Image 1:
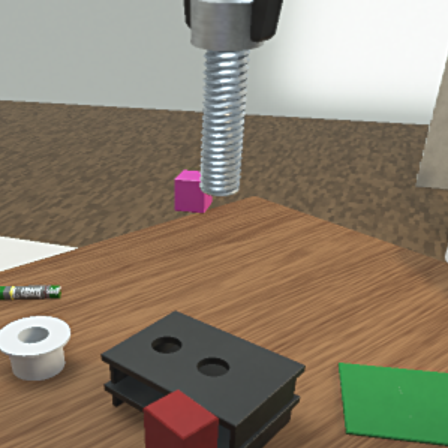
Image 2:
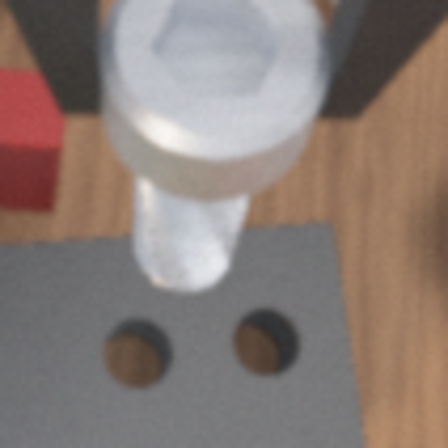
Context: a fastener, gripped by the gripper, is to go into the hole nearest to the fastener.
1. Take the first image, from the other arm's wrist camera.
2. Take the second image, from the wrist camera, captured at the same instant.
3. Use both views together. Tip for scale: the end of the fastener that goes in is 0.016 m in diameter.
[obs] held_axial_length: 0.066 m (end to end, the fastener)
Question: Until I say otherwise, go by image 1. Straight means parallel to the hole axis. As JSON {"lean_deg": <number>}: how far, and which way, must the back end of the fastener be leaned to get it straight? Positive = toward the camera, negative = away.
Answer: {"lean_deg": -7}

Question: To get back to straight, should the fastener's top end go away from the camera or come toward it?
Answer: Away

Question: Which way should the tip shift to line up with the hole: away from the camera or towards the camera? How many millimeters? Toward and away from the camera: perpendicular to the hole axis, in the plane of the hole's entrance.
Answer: away, 4.5 mm

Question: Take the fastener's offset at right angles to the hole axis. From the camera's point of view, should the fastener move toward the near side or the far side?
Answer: Toward the far side.
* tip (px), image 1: (219, 188)
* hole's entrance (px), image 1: (213, 366)
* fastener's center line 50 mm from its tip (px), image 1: (227, 47)
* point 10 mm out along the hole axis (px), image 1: (213, 350)
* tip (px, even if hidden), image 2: (182, 244)
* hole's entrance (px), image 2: (138, 353)
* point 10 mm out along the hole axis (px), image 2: (142, 346)
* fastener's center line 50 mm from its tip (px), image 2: (205, 110)
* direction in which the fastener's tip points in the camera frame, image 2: [-0.04, 0.37, 0.93]
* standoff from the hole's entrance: 90.8 mm
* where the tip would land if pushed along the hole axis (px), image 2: (127, 336)
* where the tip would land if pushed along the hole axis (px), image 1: (211, 372)
